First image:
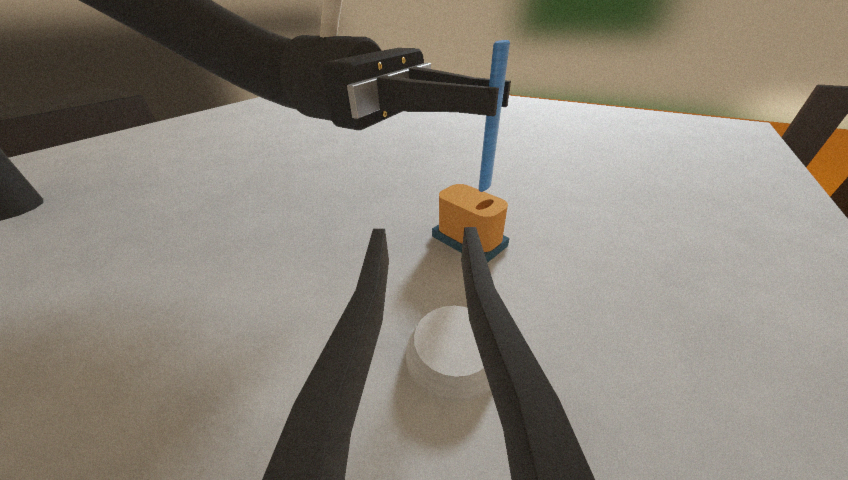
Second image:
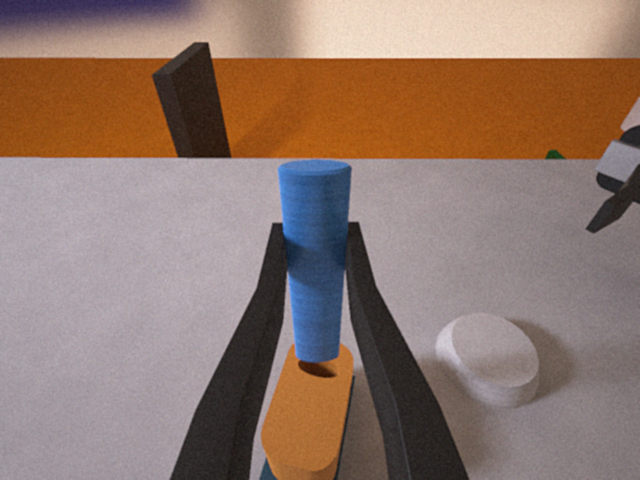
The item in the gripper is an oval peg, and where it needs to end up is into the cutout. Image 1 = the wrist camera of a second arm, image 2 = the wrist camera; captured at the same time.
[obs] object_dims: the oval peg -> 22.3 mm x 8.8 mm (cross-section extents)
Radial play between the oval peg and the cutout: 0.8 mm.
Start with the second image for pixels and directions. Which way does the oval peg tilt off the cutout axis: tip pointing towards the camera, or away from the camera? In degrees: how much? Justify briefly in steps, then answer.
If it were straight, the oval peg would be seen about 28° from end-on
It's seen about 29° from end-on
Its tail end leans 29 - 28 = 1° away from the camera, so its tip points towards the camera
Answer: 1° towards

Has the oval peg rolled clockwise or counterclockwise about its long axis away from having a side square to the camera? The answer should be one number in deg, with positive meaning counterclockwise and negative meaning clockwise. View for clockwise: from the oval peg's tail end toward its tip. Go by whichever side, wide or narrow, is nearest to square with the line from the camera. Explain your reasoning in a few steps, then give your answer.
Across its tip, its midline runs from [298, 355] to [336, 354]
Square to the camera, that would run from [298, 355] to [336, 354]
So it's rolled about 0°
Answer: 0

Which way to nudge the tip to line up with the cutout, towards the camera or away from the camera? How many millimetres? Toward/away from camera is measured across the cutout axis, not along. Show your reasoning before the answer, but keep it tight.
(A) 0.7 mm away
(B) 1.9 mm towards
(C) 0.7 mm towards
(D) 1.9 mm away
The second image: tip at [317, 355], cutout at [318, 367]
The first image: tip at [484, 187], cutout at [484, 204]
Let g be the gap along the axis, d the offset away from the second image's camera, and s the offset to the right in the second image
s ≈ -0.5 mm
In the second image it looks 5.9 mm out along the axis: 0.45 g + 0.89 d = 5.9
In the first image it looks 15.1 mm out along the axis: 0.86 g - 0.16 d - 0.48 s = 15.1
Solving: g = 16.9 mm, d = -1.9 mm
Answer: D

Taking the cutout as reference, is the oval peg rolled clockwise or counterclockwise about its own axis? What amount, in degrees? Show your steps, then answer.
Across its tip, its midline runs from [298, 355] to [336, 354]
Matched to the cutout, that would run from [299, 351] to [336, 359]
So it's rolled about 15° counterclockwise
Answer: 15° counterclockwise
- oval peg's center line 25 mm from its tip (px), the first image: [488, 160]
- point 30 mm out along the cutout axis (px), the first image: [488, 173]
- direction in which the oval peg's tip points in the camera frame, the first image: [0.01, 0.79, 0.62]
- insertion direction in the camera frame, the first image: [0.02, 0.79, 0.61]
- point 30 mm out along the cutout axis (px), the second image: [318, 338]
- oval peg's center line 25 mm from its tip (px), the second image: [317, 327]
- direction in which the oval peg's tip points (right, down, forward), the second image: [0.00, 0.75, 0.66]
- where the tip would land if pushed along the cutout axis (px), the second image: [317, 370]
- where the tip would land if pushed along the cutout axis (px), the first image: [483, 203]

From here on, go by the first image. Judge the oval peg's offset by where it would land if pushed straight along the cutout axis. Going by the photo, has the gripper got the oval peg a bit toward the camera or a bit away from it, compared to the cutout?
A bit away from the camera, 1.0 mm.
